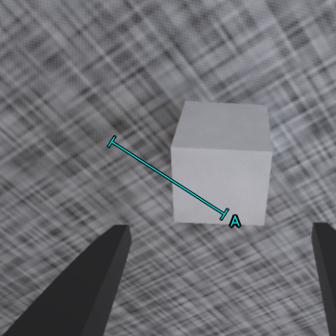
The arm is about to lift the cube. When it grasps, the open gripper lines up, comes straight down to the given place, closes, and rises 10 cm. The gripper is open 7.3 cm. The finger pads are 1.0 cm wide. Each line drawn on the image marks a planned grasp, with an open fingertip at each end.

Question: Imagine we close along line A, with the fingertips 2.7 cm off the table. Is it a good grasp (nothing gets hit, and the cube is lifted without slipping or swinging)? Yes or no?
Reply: No
